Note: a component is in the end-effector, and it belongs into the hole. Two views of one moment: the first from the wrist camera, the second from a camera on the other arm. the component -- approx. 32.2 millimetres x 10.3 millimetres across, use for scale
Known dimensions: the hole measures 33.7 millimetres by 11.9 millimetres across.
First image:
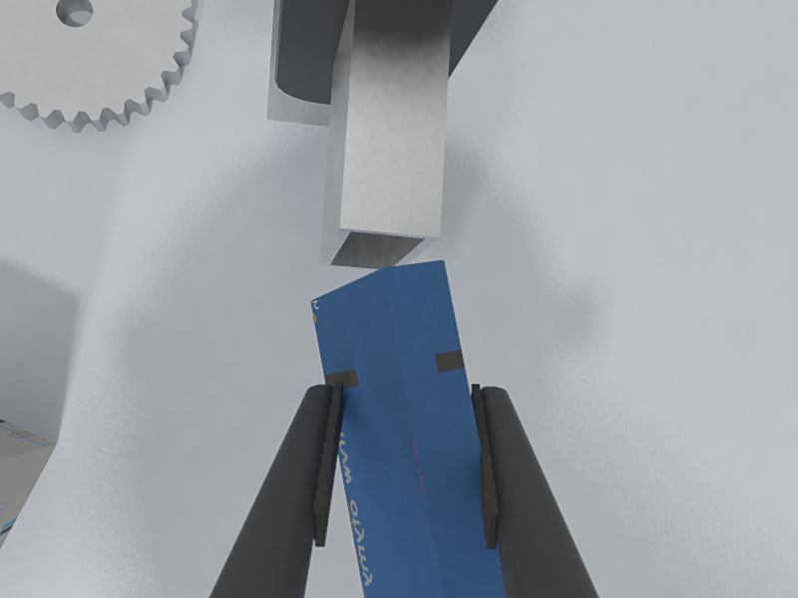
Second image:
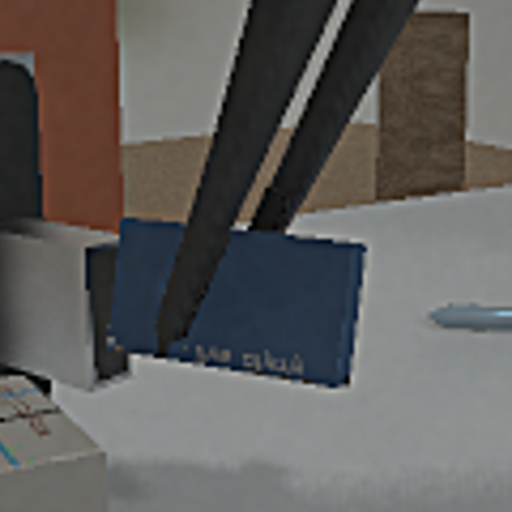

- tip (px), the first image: [371, 281]
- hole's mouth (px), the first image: [372, 253]
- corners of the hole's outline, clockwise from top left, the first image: [350, 231], [425, 238], [389, 270], [329, 265]
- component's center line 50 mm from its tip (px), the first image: [428, 588]
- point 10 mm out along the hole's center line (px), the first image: [368, 309]
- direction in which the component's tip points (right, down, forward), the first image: [-0.19, -0.98, 0.08]
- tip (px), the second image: [124, 283]
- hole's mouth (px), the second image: [110, 314]
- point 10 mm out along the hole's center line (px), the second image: [138, 322]
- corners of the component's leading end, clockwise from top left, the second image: [120, 216], [140, 219], [127, 347], [106, 349]
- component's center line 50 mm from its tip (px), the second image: [317, 310]
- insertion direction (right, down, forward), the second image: [-0.69, -0.28, 0.67]
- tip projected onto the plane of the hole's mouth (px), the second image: [105, 279]
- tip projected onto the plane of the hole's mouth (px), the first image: [373, 242]

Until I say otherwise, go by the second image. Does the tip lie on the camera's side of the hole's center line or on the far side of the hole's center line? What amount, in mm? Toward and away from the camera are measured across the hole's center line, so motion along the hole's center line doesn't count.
camera's side, 5 mm

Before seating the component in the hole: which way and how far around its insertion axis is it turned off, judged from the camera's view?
clockwise 15°

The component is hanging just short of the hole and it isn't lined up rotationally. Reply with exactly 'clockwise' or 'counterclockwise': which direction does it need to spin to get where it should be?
counterclockwise

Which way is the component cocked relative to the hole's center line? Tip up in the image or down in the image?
down

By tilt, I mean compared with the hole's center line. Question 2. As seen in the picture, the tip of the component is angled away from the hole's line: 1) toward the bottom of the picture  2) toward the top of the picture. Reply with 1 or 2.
1

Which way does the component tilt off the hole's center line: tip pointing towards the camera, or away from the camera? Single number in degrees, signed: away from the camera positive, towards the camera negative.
-13

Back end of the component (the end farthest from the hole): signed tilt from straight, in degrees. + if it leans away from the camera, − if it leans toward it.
13°

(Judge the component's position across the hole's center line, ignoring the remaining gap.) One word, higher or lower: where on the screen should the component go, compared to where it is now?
lower

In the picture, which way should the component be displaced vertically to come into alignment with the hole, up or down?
Down

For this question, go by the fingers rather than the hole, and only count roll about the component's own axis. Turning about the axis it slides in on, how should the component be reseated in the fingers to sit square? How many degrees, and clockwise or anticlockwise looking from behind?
26 degrees anticlockwise

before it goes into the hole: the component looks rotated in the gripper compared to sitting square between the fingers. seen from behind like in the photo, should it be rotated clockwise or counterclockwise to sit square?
counterclockwise
